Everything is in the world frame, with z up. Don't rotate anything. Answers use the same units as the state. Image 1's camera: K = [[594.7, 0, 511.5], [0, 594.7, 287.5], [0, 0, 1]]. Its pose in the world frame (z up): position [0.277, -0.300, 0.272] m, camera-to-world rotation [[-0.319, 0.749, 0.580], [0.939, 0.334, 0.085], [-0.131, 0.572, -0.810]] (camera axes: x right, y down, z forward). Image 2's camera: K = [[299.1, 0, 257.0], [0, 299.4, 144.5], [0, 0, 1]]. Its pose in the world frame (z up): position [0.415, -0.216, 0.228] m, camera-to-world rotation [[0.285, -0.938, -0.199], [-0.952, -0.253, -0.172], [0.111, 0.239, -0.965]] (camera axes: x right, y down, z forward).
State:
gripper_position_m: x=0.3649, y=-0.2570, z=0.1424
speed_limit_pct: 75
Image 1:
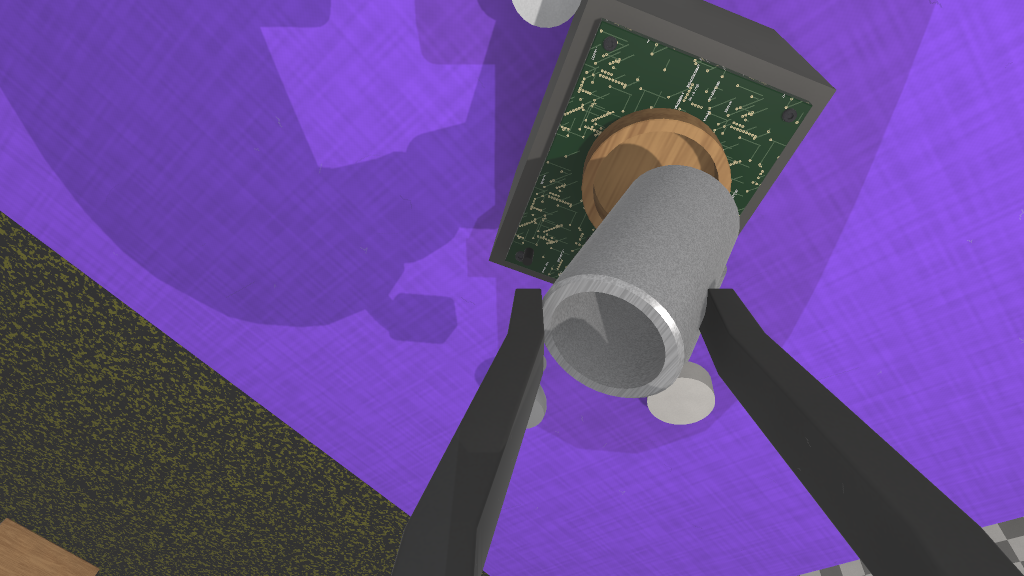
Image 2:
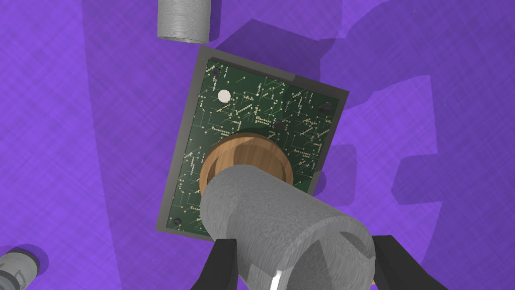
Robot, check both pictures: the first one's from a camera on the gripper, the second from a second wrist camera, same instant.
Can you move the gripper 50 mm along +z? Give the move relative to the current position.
x=0.0000, y=0.0000, z=0.0500
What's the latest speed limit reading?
75%
